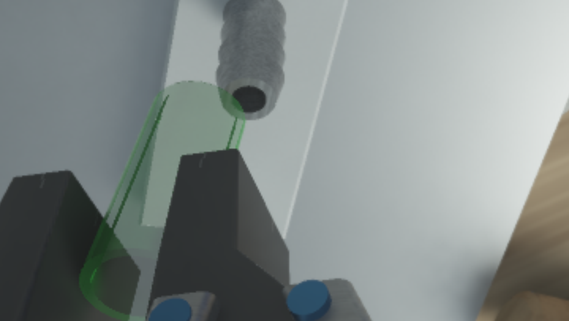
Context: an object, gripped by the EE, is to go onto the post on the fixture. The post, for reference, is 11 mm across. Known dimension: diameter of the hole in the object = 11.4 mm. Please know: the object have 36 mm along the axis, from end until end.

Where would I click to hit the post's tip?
[248, 99]
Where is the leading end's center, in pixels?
[199, 115]
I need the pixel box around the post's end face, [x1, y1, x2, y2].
[220, 77, 276, 120]
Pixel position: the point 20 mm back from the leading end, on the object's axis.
[168, 201]
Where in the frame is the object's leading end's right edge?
[245, 123]
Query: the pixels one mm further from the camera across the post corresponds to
5.0
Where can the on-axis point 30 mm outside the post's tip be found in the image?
[239, 225]
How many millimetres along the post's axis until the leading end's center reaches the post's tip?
3.4 mm
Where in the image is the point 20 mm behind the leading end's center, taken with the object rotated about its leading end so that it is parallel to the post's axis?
[187, 199]
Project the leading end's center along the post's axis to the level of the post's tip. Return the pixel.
[200, 103]
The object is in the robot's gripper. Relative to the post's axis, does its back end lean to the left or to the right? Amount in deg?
7 degrees left
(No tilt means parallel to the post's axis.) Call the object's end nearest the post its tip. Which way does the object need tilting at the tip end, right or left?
Left
